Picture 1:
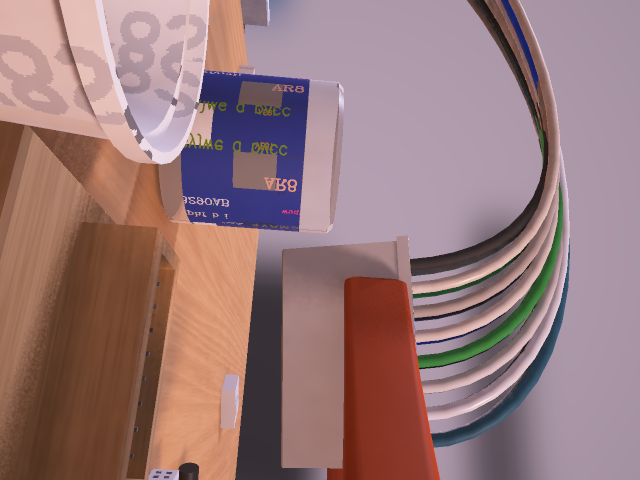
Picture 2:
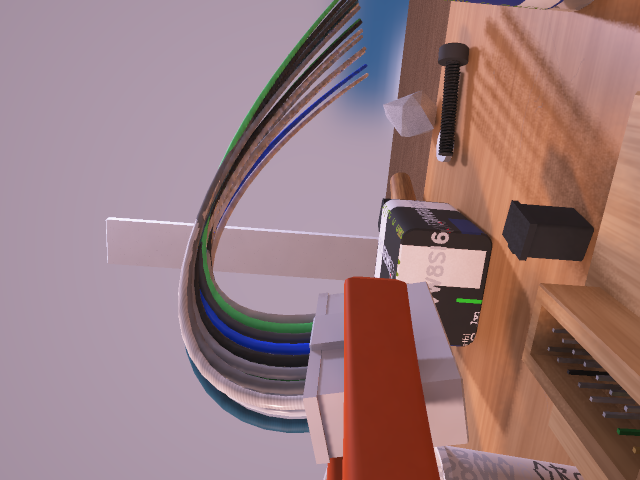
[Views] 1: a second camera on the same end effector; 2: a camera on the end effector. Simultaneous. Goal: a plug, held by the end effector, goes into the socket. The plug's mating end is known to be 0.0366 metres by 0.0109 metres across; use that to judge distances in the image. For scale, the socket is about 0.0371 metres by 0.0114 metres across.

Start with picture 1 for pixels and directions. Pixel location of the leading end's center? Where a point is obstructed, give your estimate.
(289, 354)
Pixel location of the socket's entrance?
(152, 365)
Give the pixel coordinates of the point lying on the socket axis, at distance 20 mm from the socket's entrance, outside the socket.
(269, 372)
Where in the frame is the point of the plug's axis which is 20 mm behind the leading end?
(400, 350)
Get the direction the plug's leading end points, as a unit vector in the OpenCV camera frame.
[-0.98, 0.07, 0.18]
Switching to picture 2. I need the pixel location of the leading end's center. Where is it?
(444, 348)
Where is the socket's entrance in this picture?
(579, 380)
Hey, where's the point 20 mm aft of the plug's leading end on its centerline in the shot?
(332, 362)
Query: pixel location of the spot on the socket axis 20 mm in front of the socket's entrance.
(465, 373)
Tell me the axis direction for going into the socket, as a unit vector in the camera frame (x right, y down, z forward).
[1.00, 0.07, 0.04]
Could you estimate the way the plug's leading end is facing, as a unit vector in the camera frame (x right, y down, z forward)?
[0.98, -0.15, -0.10]
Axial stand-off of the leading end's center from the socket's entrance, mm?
23.1 mm
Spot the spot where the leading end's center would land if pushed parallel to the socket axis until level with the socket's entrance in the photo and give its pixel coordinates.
(573, 356)
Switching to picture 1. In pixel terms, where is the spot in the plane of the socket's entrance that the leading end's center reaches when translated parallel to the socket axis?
(159, 346)
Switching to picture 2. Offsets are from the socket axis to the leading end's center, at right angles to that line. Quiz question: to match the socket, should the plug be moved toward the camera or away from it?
Toward it
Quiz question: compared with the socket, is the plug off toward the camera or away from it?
Away from it
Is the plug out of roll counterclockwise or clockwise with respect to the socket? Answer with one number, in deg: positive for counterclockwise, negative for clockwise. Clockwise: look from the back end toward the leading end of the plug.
1
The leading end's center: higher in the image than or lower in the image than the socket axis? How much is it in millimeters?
higher, 4.1 mm
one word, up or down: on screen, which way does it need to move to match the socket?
down
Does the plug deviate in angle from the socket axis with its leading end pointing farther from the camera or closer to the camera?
closer
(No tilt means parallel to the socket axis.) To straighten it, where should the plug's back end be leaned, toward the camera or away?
It should be leaned toward the camera.
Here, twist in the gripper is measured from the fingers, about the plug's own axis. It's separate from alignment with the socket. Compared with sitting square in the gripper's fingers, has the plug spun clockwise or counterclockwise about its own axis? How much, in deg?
counterclockwise, 28°
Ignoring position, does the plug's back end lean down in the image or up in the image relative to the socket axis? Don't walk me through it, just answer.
down
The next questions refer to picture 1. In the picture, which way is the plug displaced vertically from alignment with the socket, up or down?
Up
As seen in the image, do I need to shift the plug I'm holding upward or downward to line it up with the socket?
downward
